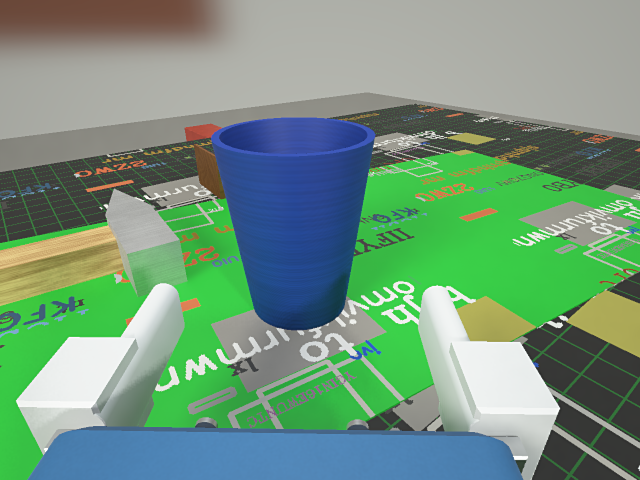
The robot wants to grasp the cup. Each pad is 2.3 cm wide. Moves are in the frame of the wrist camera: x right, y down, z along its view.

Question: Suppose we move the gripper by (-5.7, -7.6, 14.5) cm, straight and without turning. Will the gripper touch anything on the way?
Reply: Yes

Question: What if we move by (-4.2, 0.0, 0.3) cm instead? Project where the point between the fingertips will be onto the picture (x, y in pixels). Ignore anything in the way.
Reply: (190, 308)

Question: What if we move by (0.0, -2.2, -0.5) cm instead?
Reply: (299, 252)

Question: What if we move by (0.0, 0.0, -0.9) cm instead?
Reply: (299, 314)

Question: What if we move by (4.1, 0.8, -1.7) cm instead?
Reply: (422, 343)
